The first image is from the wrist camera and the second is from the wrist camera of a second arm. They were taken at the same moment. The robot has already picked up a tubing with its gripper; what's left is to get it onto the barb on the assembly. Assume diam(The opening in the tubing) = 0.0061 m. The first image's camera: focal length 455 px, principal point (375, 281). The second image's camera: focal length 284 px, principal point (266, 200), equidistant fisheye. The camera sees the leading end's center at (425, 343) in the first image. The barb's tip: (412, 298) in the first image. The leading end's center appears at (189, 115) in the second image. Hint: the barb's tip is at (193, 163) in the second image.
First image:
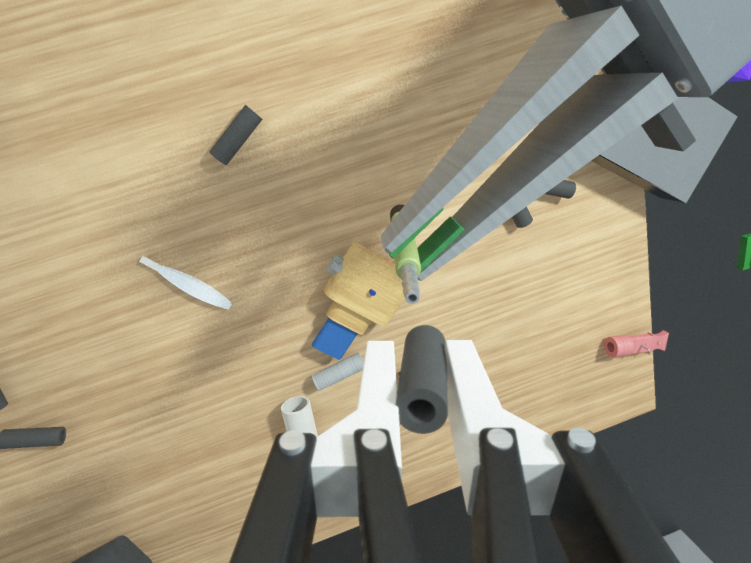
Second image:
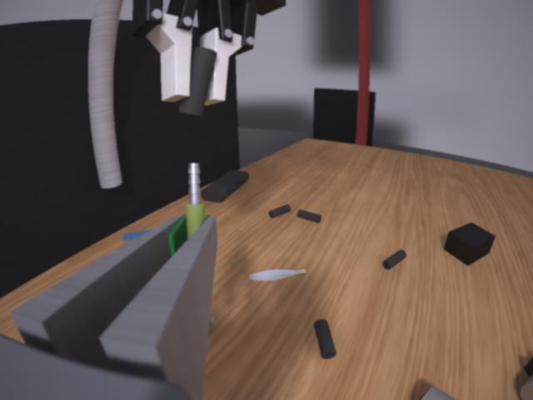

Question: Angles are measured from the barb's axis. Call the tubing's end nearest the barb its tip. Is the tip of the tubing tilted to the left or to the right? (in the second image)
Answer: The tip is tilted to the left.
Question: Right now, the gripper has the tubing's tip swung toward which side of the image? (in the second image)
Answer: Left
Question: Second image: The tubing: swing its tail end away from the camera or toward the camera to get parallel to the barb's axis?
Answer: Away
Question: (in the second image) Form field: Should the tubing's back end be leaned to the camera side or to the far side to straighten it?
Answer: The back end should be leaned 5° to the far side.
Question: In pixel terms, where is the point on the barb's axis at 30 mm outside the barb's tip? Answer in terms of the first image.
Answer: (421, 358)
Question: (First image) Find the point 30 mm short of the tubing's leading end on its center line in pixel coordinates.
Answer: (421, 407)
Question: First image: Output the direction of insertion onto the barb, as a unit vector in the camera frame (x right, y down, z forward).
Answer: [-0.01, -0.49, 0.87]
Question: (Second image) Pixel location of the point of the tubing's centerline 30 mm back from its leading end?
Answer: (205, 54)
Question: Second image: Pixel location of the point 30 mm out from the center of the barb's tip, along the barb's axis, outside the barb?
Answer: (194, 99)
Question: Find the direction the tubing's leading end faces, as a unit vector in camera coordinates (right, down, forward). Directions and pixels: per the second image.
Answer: [-0.22, 0.96, 0.17]
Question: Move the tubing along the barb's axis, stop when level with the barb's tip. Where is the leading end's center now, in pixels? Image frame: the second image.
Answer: (190, 163)
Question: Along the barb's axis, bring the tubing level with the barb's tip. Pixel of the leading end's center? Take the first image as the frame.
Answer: (418, 299)
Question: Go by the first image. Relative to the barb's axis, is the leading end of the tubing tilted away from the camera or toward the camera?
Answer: Away
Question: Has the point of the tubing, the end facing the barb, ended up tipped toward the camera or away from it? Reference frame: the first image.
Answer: Away from it
